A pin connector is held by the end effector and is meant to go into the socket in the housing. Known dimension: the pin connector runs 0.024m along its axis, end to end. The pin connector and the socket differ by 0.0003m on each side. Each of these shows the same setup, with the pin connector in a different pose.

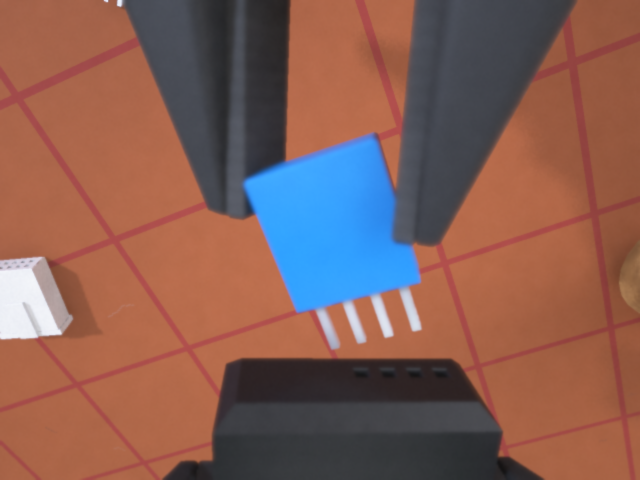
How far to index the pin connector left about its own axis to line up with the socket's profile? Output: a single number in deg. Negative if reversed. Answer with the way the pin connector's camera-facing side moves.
-13

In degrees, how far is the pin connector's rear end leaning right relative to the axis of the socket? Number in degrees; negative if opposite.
-22
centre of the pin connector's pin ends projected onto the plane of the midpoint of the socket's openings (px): (372,372)

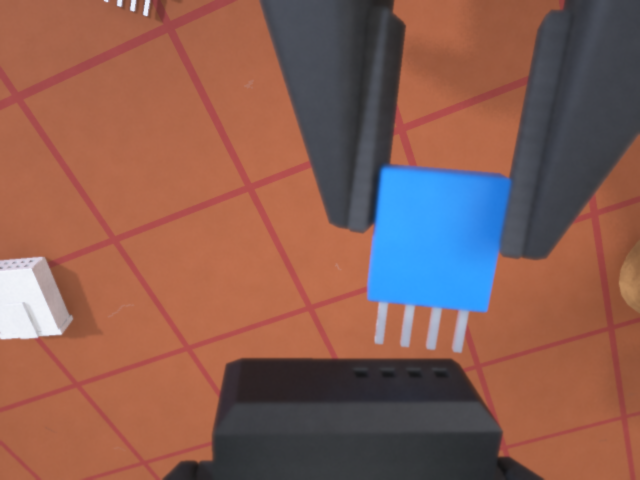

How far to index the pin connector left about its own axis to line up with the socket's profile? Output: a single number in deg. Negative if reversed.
-9

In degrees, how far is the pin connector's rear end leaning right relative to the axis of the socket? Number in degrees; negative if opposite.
1
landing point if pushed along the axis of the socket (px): (416,357)

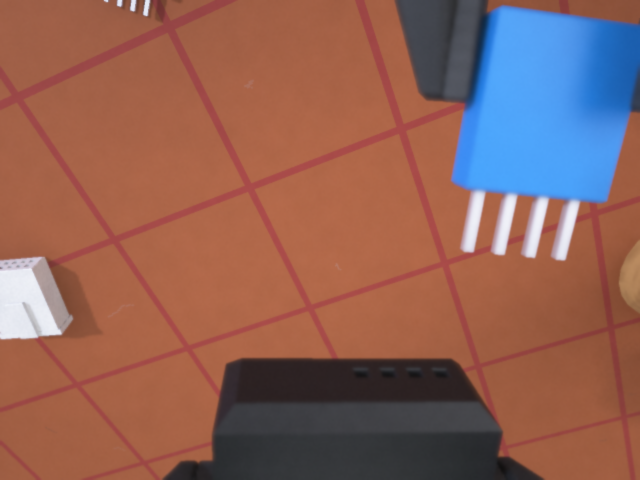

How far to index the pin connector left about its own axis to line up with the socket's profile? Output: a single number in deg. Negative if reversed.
-1

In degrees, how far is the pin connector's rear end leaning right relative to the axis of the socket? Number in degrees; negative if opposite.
2
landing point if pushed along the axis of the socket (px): (487,394)

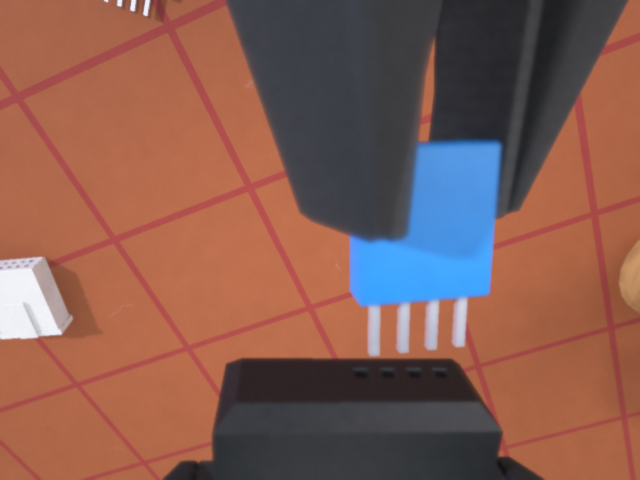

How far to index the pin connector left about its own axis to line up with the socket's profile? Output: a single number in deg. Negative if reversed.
6

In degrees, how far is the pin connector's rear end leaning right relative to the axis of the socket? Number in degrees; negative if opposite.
-5
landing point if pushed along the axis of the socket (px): (411,389)

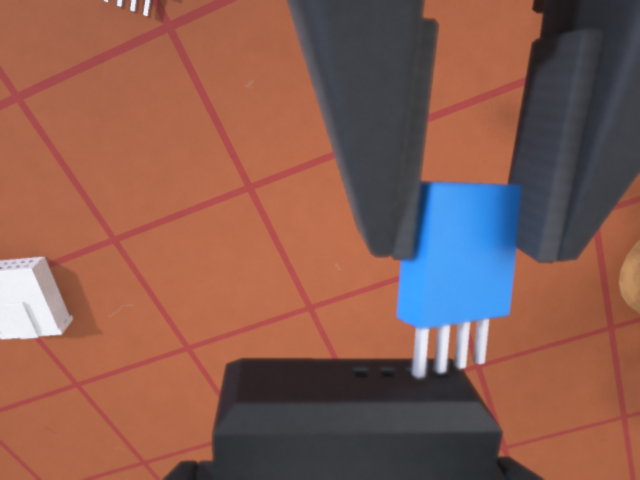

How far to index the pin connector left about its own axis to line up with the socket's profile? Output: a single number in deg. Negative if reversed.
24

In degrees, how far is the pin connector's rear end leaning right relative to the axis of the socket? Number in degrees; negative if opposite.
-3
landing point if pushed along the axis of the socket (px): (449,372)

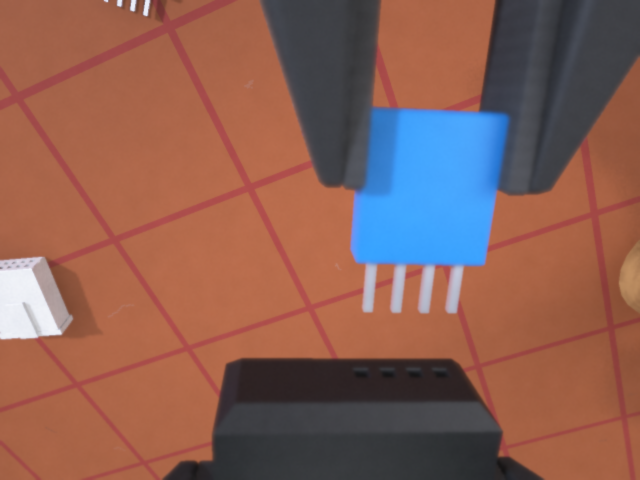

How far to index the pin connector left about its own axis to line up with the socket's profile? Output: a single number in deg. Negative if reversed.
0

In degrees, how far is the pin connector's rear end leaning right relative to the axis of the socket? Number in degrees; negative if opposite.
0
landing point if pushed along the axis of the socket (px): (402,372)

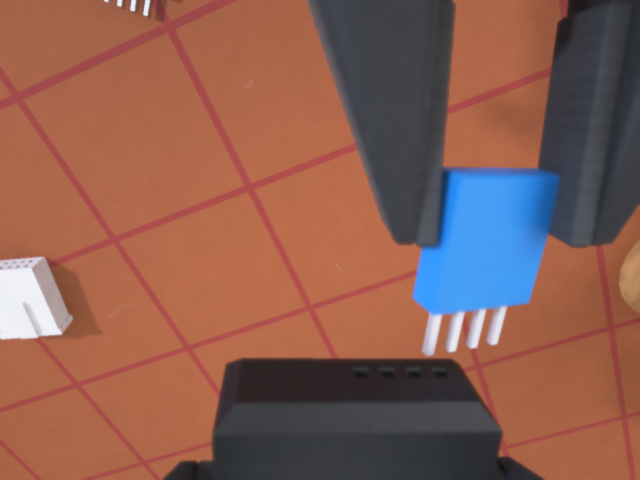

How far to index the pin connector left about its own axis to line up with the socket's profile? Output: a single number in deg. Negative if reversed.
18

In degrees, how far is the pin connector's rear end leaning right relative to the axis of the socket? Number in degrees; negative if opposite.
3
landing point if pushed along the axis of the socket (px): (458,363)

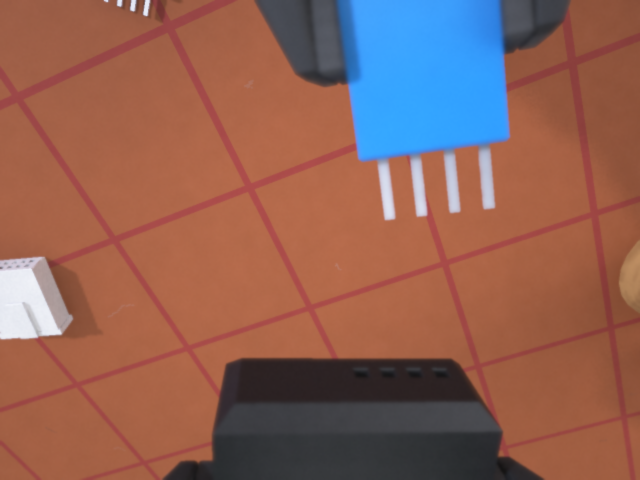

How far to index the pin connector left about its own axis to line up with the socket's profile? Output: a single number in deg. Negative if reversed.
-18

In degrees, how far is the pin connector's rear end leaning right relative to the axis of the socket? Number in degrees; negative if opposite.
-13
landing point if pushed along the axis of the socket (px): (415,386)
